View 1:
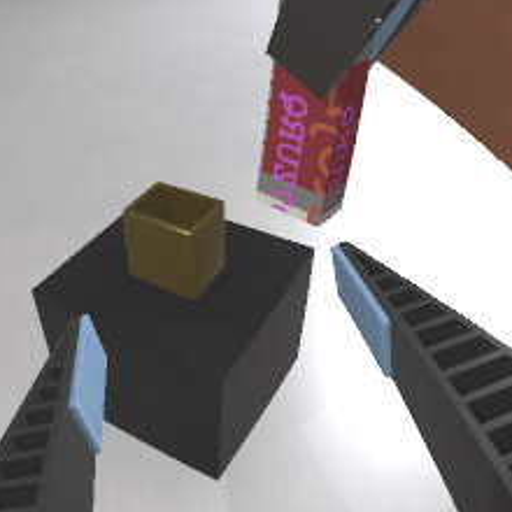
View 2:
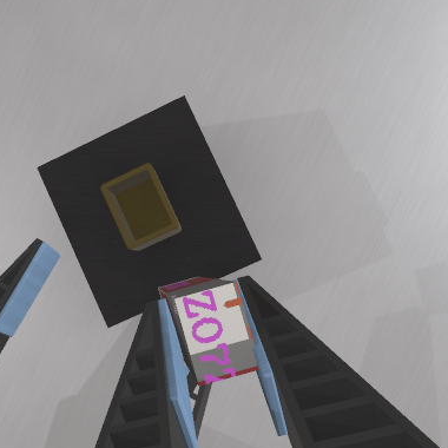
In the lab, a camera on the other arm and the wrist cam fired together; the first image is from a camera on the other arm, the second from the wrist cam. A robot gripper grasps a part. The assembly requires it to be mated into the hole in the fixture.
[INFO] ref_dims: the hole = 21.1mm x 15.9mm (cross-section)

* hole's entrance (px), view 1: (173, 205)
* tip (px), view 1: (298, 204)
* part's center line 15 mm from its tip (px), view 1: (308, 150)
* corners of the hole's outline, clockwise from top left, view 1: (129, 209), (159, 184), (218, 202), (190, 229)
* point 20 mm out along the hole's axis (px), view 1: (170, 145)
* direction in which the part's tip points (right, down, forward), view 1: [-0.02, 0.84, 0.54]
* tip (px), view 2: (185, 309)
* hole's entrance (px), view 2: (139, 206)
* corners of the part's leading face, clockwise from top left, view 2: (158, 287), (197, 276), (213, 332), (173, 343)
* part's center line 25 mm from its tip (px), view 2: (194, 316)
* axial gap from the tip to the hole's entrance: 12.4 mm
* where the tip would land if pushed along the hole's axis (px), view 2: (186, 307)
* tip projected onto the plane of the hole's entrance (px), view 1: (294, 243)
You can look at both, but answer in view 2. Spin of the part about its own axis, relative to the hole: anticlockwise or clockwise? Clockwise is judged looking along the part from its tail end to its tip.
clockwise
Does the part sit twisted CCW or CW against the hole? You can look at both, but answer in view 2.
It sits twisted 9° CW.
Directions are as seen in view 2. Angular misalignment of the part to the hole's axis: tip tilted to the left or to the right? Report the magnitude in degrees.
7° left
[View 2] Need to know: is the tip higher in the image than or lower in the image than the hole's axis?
lower
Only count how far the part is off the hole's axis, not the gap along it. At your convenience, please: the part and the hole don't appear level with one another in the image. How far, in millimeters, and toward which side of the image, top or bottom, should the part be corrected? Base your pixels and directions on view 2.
Toward the top, 34.8 mm
